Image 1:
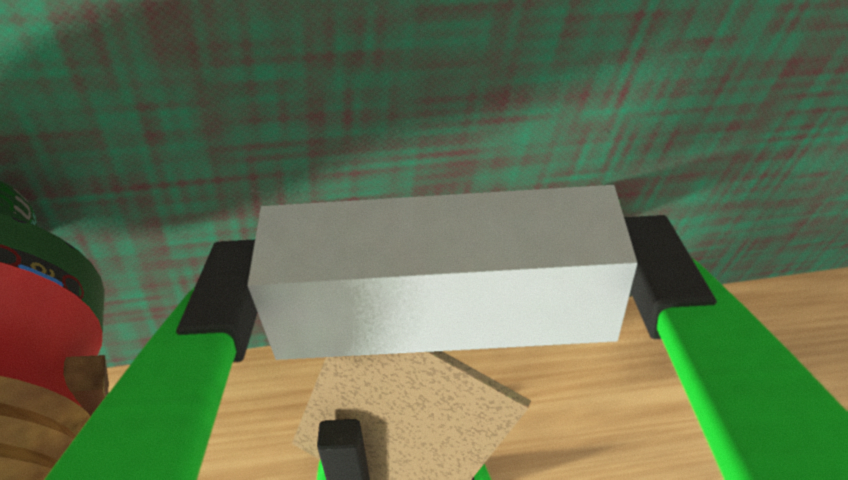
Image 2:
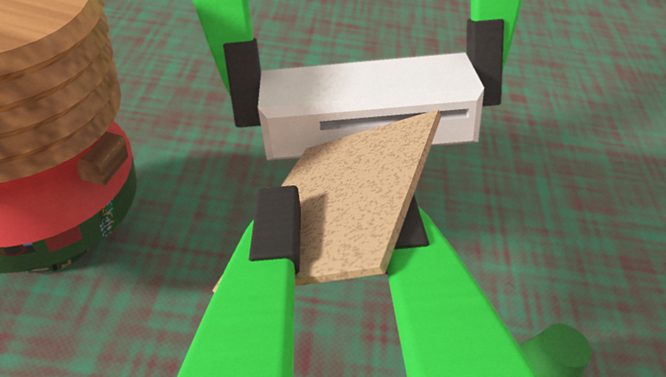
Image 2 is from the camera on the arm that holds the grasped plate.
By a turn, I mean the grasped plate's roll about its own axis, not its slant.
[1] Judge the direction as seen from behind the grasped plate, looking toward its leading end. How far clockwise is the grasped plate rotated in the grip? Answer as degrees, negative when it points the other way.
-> -24.4
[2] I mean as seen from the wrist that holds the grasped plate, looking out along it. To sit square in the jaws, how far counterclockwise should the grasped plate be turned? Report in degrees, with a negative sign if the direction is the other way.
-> -24.4
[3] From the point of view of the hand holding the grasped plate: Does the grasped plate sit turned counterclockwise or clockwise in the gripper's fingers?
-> Counterclockwise
